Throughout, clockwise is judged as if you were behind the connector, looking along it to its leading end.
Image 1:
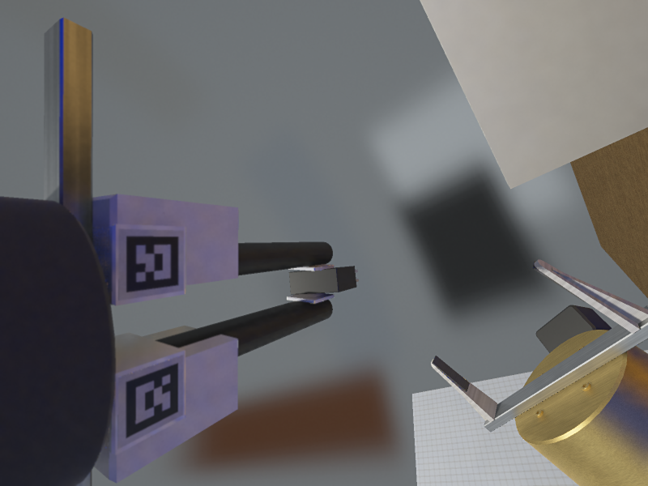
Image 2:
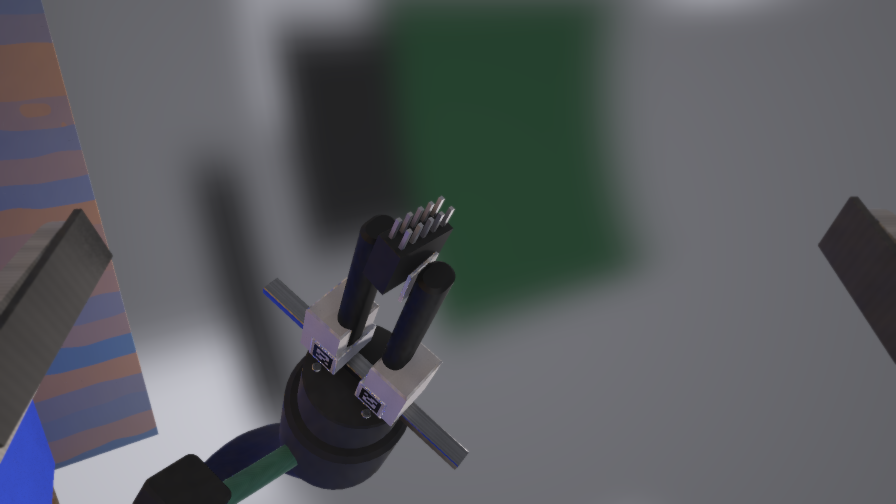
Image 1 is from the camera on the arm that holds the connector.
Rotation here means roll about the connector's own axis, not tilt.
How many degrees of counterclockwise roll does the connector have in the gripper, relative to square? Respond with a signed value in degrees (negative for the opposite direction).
7
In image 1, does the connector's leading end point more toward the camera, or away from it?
away
